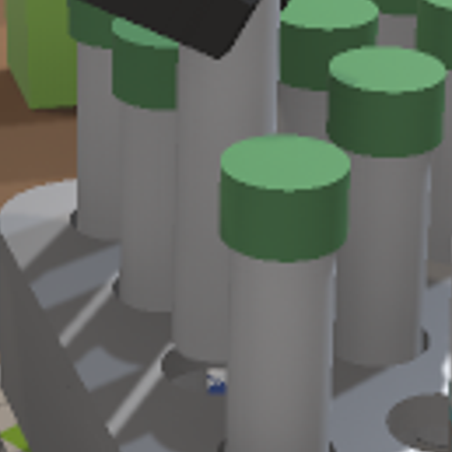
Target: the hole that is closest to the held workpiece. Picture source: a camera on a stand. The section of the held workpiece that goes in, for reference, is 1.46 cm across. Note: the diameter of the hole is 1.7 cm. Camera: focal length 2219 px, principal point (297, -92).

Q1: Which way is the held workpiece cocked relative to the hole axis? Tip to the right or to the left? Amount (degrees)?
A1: 0.4 degrees left

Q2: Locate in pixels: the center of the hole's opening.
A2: (217, 365)

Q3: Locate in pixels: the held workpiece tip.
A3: (220, 346)

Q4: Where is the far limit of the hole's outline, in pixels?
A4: (217, 337)

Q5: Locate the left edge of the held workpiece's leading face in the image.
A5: (176, 345)

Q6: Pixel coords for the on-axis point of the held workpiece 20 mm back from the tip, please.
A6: (223, 223)

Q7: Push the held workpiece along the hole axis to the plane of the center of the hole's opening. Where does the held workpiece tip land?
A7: (219, 365)

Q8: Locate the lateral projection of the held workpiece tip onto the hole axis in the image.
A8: (217, 346)
